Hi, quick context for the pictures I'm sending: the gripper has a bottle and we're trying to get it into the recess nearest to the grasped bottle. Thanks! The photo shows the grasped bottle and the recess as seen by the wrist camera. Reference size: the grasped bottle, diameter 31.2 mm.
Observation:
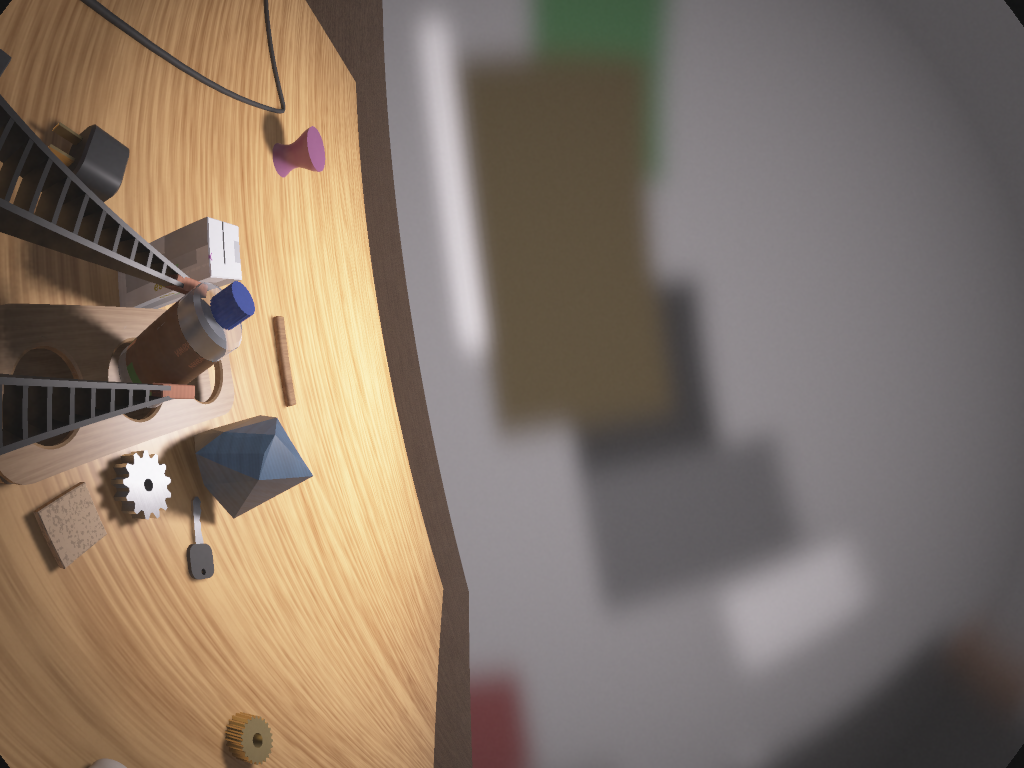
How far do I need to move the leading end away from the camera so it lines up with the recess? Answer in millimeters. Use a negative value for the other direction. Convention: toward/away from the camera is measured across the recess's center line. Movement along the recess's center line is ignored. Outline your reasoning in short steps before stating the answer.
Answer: Leading end at (141, 378), recess at (138, 379)
Gap along the axis ≈ 5.4 mm
Pushed straight in, it lands at (134, 379)
Its miss has a component of 3.3 px nearer to the camera
Scale that way ≈ 1.46 px/mm
Offset = 3.3 / 1.46 = 2.3 mm
So: 2.3

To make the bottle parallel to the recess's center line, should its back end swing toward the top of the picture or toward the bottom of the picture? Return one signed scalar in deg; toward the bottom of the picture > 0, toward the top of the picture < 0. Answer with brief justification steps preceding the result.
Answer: Leading end at (141, 378)
50 mm back along its center line: (209, 322)
If it were straight, that would be at (214, 359)
The difference has a component of 37.3 px toward the top of the picture
At about 2.49 px/mm, that's 37.3 / 2.49 = 15.0 mm
Its back end leans asin(15.0 / 50) = 17° that way, so its leading end points toward the bottom of the picture
So: 17

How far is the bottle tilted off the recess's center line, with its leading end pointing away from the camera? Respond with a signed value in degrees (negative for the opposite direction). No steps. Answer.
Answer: -4

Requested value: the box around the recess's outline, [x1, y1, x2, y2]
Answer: [109, 340, 163, 419]

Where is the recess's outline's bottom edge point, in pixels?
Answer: (146, 418)

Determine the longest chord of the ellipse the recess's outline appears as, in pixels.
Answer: 80

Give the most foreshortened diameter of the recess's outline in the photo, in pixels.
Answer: 53

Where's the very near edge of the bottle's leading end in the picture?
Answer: (121, 382)

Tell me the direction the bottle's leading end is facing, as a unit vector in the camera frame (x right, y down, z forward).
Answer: [-0.90, 0.44, -0.06]
